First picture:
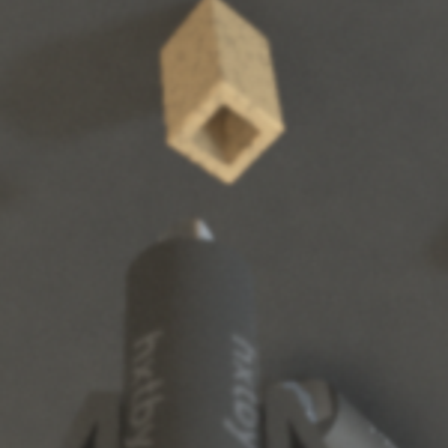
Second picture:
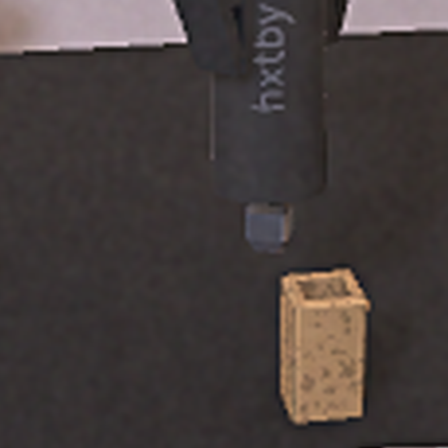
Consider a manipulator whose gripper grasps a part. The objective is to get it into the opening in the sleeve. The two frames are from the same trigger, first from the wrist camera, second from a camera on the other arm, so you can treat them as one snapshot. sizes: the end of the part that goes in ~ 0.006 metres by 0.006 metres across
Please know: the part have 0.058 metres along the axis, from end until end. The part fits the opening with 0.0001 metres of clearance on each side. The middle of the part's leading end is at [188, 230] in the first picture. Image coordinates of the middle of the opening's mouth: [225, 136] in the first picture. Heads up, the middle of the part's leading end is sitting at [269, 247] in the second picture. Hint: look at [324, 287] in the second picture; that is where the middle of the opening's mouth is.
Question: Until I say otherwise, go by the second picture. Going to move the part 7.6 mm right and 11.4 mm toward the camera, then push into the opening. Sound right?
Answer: No. Tilt the part's tail end 4.1° toward the camera, pivoting on its tip. Roll it 23.4° counterclockwise, as seen from its tail end. Then make that move, and push it straight in.
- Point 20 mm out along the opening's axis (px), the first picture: [241, 258]
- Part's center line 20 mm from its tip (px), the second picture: [268, 110]
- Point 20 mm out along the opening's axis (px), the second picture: [326, 148]
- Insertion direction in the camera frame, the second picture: [0.05, 0.94, 0.33]
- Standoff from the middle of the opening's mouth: 0.6 mm
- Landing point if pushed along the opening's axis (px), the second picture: [269, 251]
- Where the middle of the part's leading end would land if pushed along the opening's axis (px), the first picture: [188, 226]
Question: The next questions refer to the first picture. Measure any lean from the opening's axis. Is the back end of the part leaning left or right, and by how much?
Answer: Left, 3.0°
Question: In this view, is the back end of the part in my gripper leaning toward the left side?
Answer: Yes
